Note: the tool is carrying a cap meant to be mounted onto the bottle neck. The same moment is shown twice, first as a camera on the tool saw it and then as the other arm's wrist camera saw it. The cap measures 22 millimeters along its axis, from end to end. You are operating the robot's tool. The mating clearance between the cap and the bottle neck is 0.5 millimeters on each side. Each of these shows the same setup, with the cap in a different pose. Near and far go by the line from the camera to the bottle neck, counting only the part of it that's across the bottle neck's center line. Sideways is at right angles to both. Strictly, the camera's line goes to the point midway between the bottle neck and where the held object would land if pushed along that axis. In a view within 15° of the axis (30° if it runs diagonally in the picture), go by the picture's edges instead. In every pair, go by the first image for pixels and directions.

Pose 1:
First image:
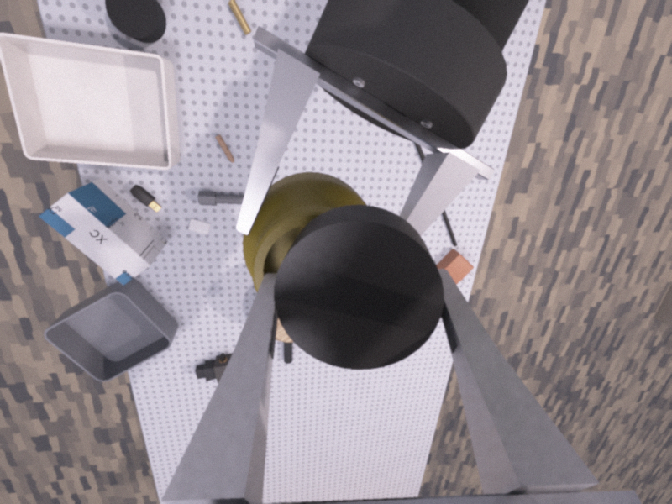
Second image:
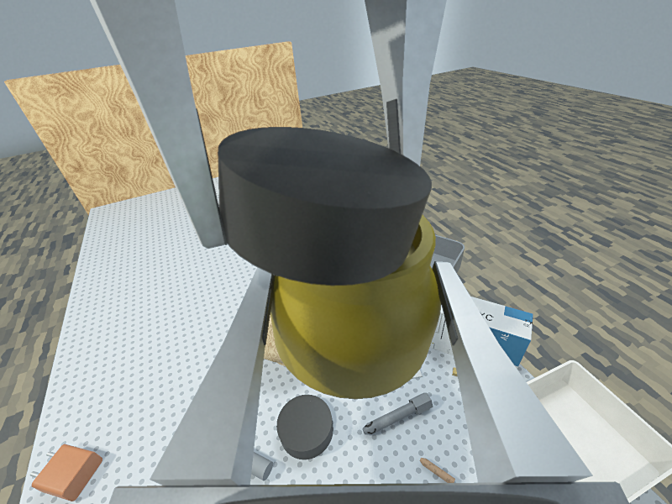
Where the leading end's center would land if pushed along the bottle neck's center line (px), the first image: (355, 268)
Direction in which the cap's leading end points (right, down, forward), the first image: [0.07, -0.37, 0.93]
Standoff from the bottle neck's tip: 0.0069 m

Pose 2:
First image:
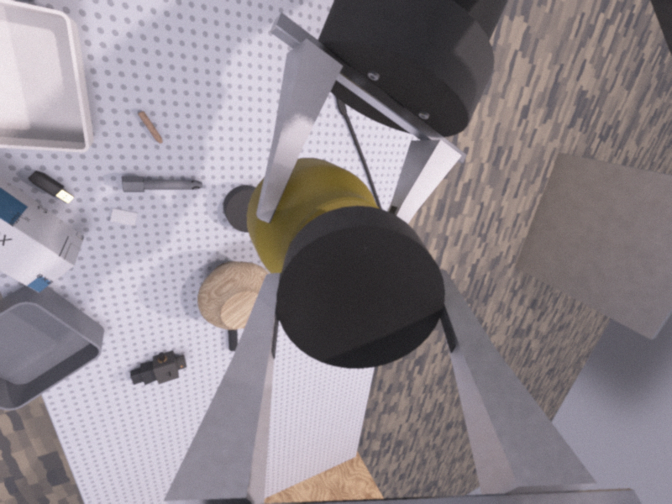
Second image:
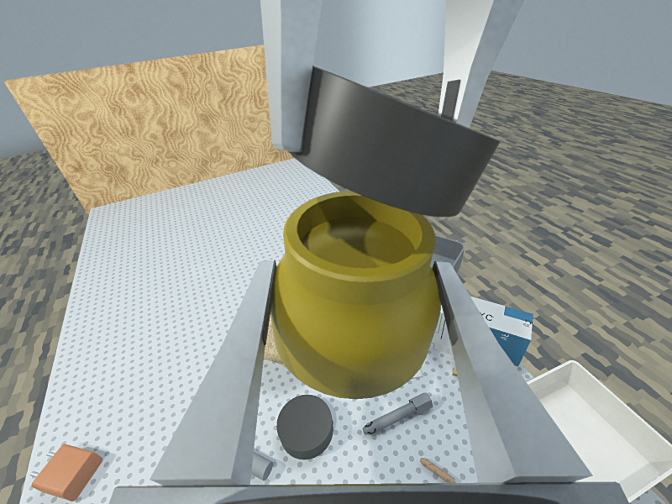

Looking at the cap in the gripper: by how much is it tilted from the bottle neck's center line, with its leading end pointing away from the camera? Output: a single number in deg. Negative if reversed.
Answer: 14

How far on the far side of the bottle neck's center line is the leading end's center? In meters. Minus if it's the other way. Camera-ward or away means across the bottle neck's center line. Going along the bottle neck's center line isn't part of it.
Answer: -0.0025
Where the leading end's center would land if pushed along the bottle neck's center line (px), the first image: (336, 254)
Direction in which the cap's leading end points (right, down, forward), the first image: [-0.03, -0.42, 0.90]
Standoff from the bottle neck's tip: 0.0201 m

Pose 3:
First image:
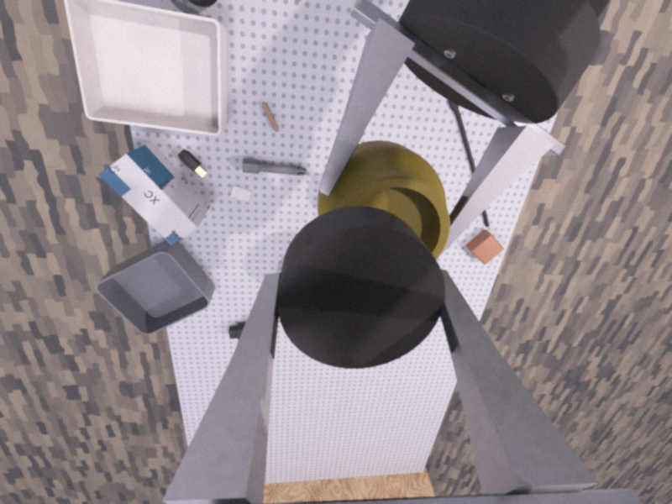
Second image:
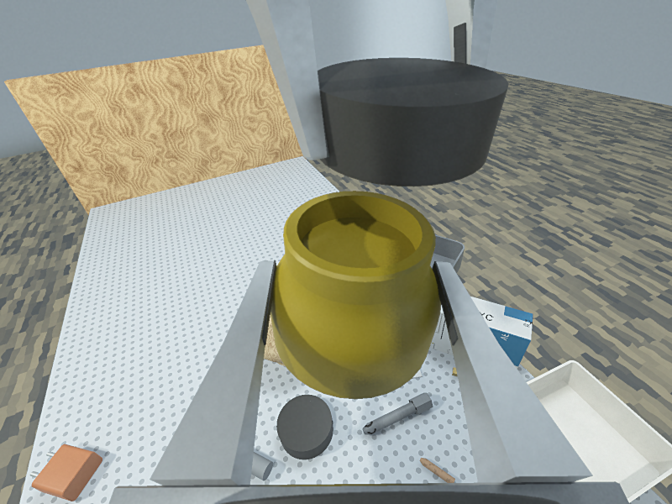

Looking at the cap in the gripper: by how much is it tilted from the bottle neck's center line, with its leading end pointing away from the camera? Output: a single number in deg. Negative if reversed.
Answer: -1

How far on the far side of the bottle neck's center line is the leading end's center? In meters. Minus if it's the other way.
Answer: 0.0008
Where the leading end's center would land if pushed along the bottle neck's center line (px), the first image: (349, 251)
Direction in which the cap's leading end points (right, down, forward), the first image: [-0.08, -0.43, 0.90]
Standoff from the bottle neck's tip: 0.0229 m

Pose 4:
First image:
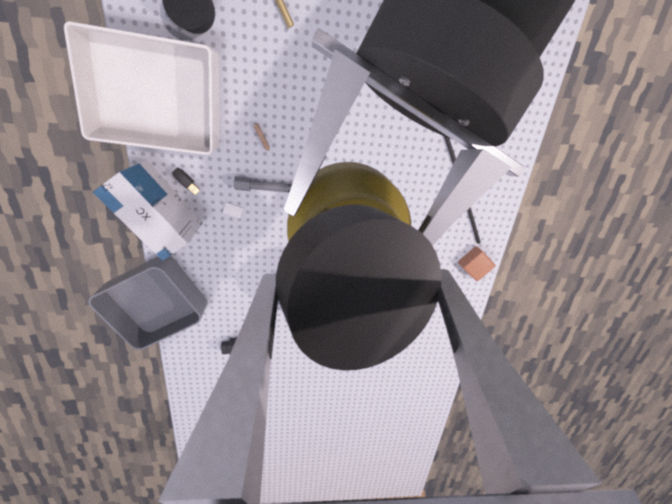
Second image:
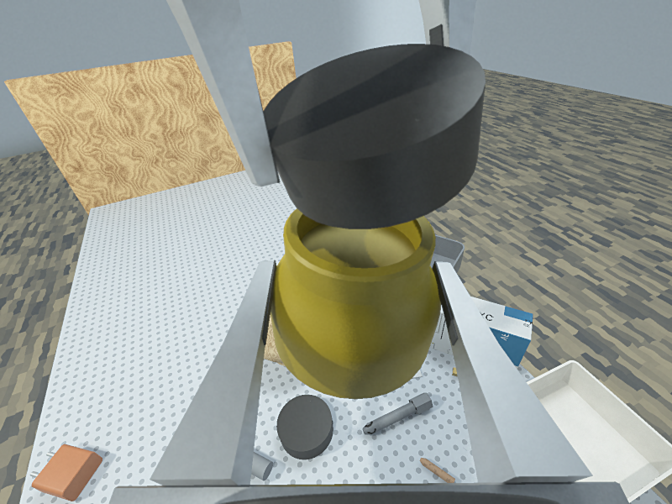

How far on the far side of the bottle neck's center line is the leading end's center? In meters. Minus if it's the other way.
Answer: -0.0008
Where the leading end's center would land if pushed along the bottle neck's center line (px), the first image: (344, 253)
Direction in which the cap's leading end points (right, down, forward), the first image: [-0.34, -0.34, 0.88]
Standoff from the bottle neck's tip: 0.0236 m

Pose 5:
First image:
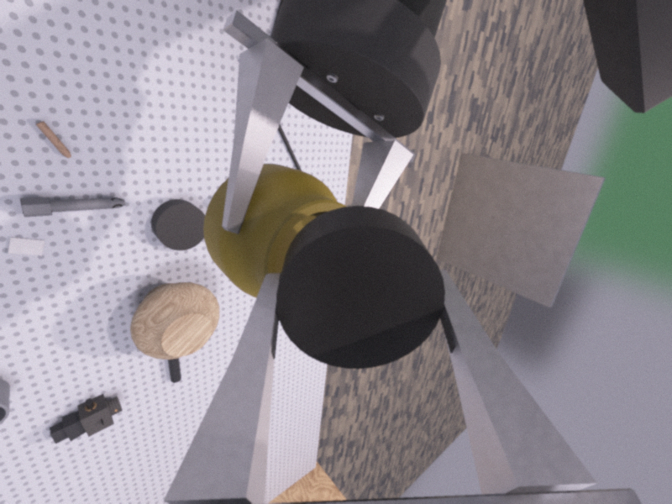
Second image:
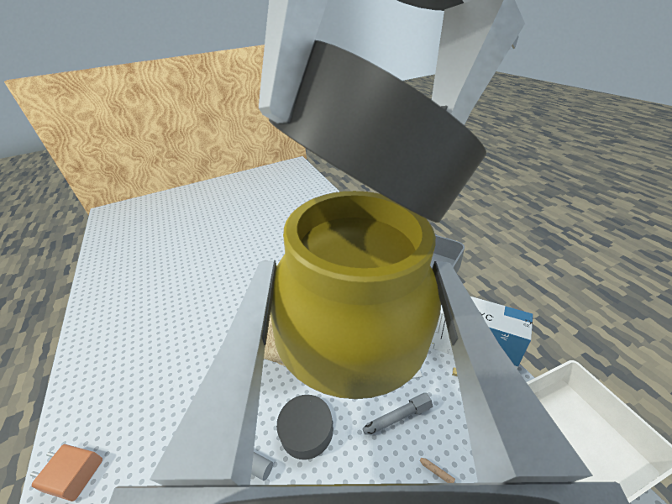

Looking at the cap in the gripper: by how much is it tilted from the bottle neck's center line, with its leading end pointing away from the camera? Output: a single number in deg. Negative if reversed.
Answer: 27

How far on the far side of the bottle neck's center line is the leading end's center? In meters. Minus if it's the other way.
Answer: 0.0022
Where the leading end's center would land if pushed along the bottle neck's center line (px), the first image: (325, 256)
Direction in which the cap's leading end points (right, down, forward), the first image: [-0.03, -0.42, 0.90]
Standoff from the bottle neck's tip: 0.0218 m

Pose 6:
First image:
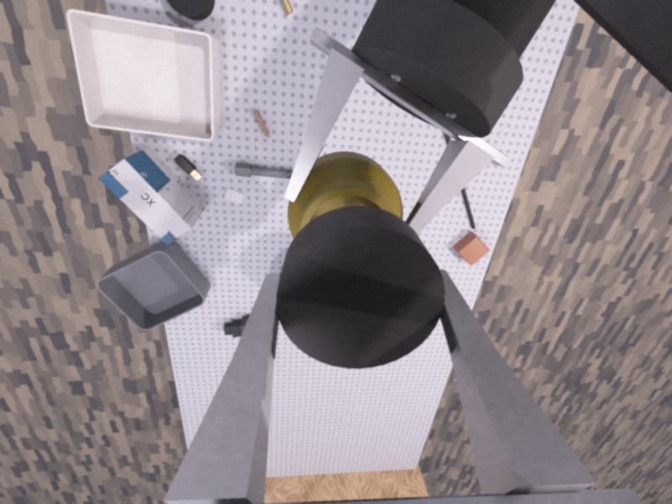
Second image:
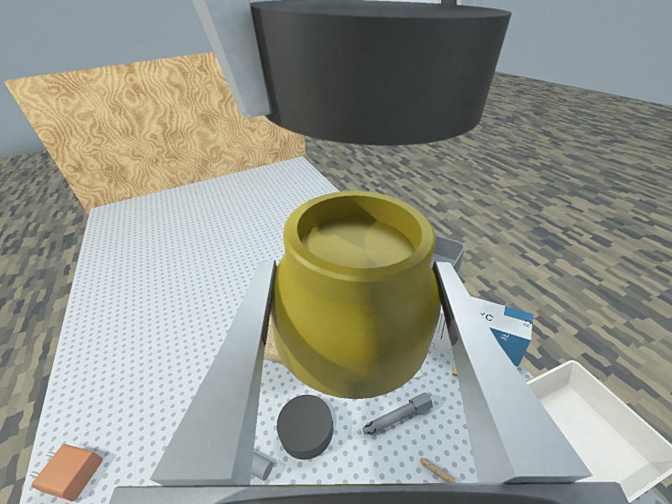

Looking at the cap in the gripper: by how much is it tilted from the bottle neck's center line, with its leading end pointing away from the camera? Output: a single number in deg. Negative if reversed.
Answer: 0

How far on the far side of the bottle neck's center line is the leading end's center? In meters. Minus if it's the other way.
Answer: 0.0000
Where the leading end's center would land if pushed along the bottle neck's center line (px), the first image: (348, 236)
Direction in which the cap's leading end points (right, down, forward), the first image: [-0.03, -0.42, 0.90]
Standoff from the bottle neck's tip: 0.0410 m
